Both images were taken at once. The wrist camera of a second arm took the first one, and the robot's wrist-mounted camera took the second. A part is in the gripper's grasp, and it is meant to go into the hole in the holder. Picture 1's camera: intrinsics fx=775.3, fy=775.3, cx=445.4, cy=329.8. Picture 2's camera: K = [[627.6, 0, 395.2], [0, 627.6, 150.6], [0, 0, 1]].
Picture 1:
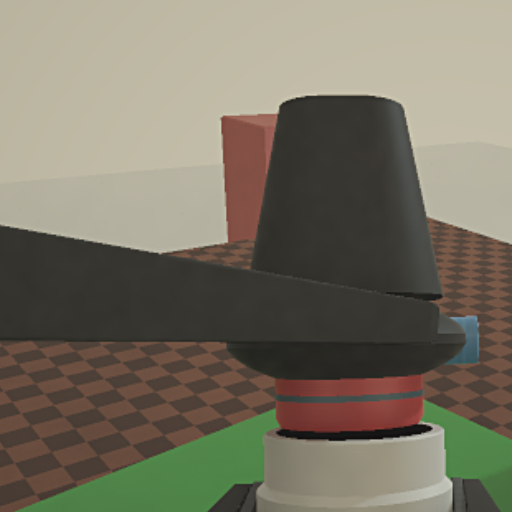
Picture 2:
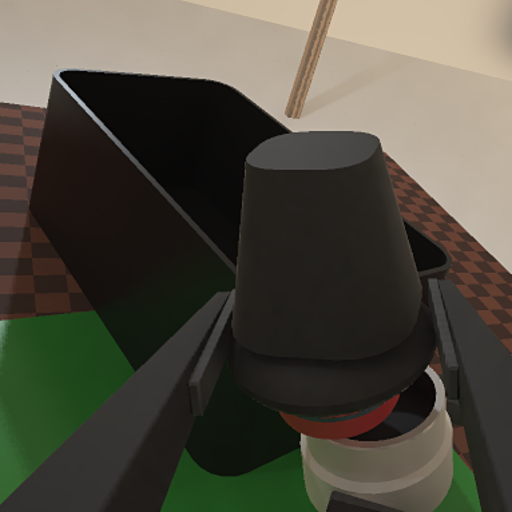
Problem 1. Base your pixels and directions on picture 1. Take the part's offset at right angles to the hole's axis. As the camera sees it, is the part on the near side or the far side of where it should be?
the far side
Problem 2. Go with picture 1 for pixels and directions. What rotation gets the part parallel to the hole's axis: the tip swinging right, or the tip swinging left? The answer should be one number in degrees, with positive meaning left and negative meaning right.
1
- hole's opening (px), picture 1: (355, 429)
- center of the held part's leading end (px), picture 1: (350, 423)
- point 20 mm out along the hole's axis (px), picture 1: (353, 327)
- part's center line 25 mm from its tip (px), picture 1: (348, 301)
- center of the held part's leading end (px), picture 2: (339, 395)
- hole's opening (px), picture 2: (374, 394)
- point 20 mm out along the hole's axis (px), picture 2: (369, 324)
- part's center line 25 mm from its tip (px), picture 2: (330, 306)
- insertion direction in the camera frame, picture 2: [0.04, 0.95, 0.32]
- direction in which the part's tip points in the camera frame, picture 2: [0.05, 0.94, 0.32]
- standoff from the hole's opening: 0 mm
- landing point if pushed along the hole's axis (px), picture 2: (339, 396)
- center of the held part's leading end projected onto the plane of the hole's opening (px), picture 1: (350, 424)
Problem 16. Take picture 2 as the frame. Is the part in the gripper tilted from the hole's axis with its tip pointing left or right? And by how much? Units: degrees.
1 deg right
